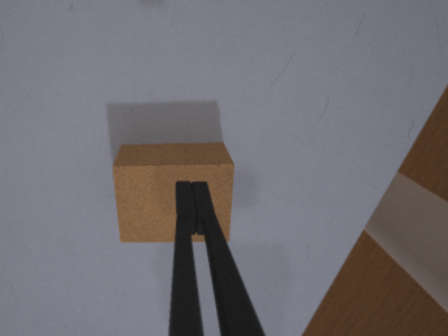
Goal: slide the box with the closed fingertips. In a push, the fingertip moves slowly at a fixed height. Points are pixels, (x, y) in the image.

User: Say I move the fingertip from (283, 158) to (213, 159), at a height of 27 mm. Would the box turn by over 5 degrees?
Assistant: Yes
